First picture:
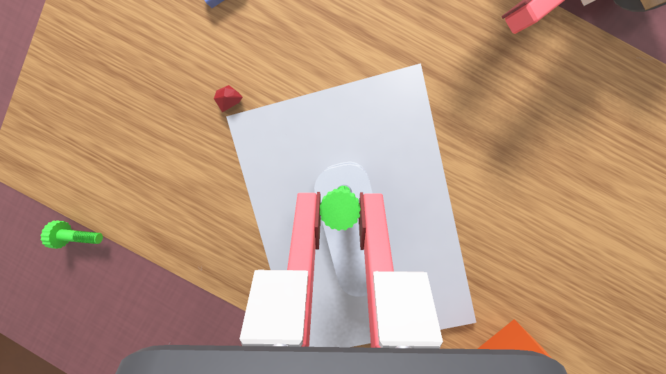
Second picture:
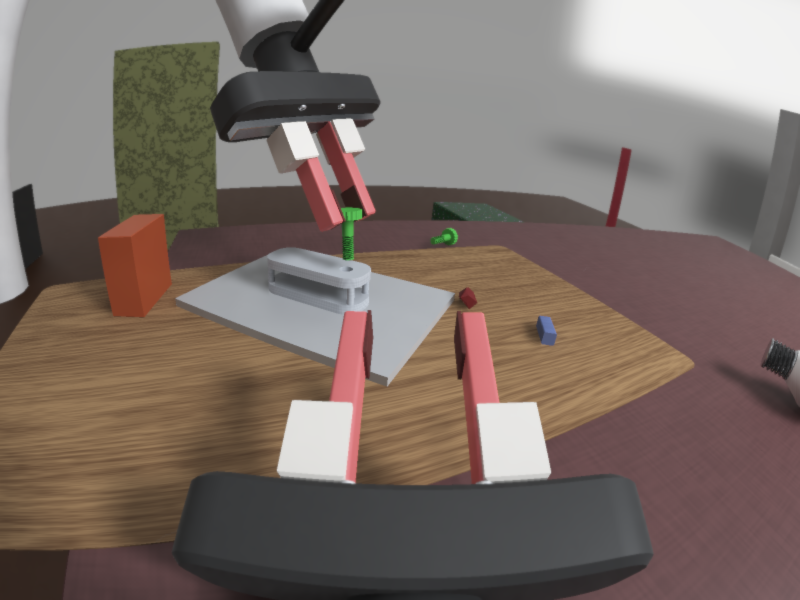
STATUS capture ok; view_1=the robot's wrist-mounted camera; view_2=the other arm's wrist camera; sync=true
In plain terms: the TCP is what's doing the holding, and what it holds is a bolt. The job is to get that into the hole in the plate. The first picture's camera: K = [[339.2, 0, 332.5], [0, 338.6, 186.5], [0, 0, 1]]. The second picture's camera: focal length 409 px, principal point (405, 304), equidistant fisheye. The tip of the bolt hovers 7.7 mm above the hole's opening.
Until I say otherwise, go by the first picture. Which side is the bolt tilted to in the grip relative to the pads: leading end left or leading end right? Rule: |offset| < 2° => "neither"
right

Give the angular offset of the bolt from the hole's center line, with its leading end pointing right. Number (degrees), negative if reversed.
1

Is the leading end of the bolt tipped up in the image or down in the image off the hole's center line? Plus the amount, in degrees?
up, 6°

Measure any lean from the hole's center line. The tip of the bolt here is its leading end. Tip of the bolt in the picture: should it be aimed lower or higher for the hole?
lower

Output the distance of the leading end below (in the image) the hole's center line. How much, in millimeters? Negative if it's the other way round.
-1.5

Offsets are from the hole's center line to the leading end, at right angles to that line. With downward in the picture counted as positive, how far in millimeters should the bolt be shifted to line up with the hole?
+1.5 mm
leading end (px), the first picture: (343, 192)
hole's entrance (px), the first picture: (344, 192)
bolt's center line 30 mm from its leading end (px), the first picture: (340, 208)
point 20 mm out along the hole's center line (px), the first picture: (342, 198)
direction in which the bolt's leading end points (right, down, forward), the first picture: [0.08, -0.25, 0.97]
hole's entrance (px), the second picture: (346, 269)
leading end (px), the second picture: (348, 259)
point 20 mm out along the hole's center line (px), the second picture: (347, 241)
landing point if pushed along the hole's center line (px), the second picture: (347, 269)
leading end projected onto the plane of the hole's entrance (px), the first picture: (343, 190)
